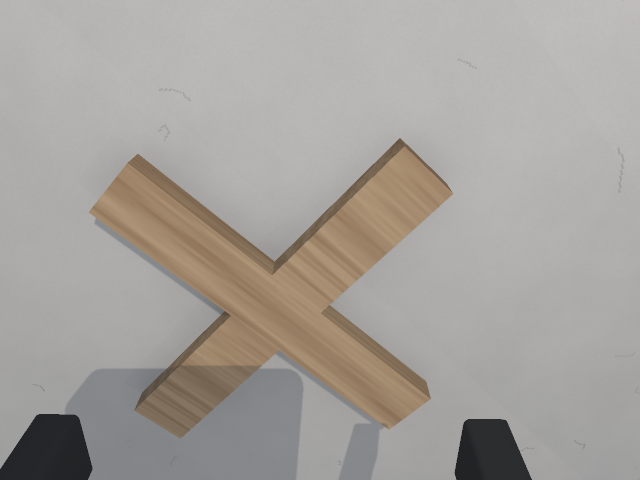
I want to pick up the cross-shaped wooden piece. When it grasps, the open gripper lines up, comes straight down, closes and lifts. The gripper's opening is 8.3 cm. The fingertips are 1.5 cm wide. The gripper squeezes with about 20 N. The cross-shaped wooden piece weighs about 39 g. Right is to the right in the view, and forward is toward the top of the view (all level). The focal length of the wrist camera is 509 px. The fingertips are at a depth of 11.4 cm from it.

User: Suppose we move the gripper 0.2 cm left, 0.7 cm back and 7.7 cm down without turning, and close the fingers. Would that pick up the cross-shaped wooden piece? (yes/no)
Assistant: yes

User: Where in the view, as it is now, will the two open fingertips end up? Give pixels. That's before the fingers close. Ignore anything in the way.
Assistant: (173, 288) and (401, 291)

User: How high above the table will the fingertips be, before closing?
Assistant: 0.7 cm

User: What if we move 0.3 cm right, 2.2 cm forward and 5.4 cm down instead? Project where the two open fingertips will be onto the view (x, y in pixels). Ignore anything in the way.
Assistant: (158, 244) and (435, 247)
